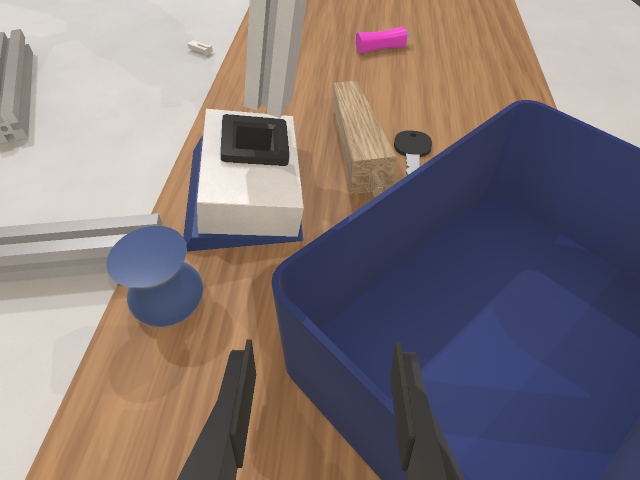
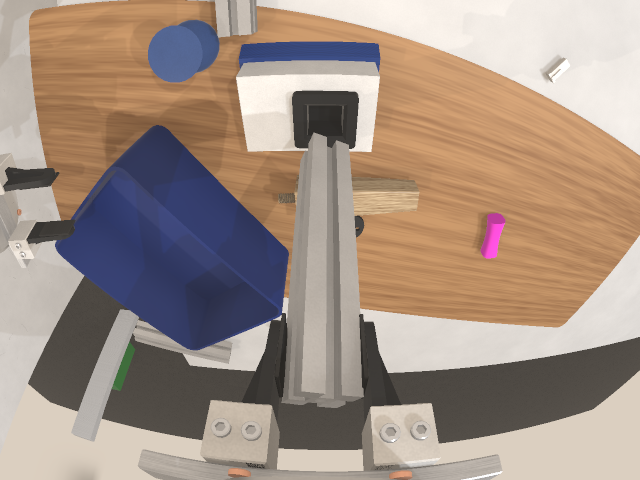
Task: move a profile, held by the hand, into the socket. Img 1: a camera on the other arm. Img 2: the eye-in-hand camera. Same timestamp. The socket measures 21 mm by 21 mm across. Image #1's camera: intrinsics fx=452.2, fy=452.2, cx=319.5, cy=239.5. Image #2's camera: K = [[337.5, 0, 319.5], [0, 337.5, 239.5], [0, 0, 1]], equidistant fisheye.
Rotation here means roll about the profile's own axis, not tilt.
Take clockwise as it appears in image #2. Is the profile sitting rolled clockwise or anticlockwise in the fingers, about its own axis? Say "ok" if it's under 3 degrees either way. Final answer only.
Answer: clockwise
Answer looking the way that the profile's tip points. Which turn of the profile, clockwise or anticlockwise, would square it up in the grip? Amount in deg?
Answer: anticlockwise, 22 degrees
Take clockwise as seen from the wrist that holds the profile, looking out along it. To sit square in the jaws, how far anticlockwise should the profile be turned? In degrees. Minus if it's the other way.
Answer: 22
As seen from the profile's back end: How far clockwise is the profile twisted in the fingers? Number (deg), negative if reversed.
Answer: 22
